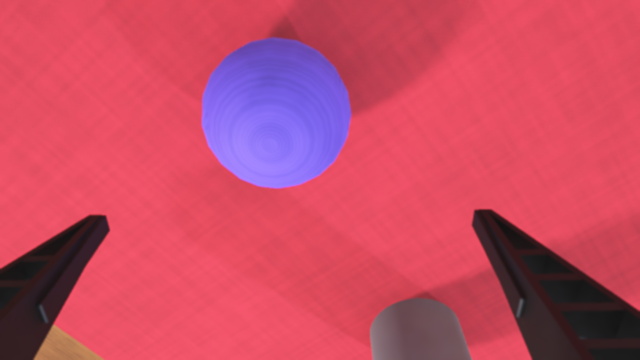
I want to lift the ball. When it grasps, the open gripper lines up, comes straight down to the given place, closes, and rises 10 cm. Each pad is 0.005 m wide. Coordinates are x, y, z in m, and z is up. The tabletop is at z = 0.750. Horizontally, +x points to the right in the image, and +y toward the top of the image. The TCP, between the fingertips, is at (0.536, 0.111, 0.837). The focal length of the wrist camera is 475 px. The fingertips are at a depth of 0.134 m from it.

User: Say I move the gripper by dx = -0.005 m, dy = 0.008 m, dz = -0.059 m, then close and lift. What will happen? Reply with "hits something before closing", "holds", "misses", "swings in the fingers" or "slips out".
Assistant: holds

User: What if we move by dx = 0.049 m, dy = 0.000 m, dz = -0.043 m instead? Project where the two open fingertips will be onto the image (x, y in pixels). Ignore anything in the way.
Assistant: (288, 156) and (574, 152)

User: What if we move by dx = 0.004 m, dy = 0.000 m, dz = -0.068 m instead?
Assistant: (183, 129) and (435, 125)

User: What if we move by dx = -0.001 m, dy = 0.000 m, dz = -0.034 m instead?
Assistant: (144, 167) and (442, 163)

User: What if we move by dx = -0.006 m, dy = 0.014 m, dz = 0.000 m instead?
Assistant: (74, 179) and (456, 173)

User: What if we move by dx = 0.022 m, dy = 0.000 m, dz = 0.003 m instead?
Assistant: (181, 228) and (553, 223)
